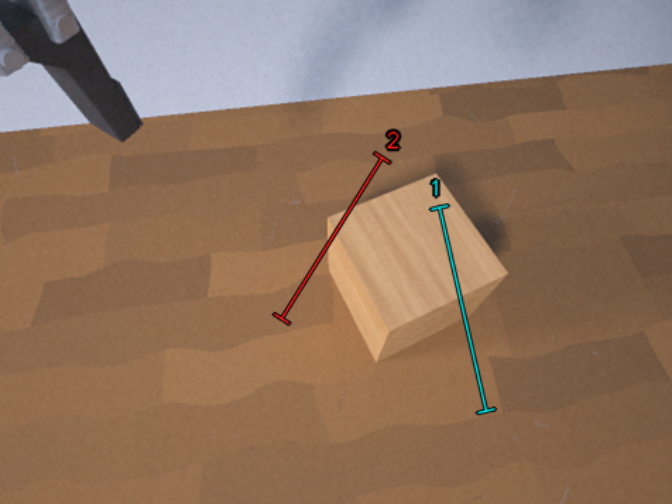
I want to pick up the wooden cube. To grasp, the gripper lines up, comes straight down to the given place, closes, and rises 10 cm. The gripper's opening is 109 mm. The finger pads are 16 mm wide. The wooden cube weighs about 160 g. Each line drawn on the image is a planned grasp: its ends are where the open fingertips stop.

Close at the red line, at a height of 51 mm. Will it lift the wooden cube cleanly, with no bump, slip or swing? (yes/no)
no
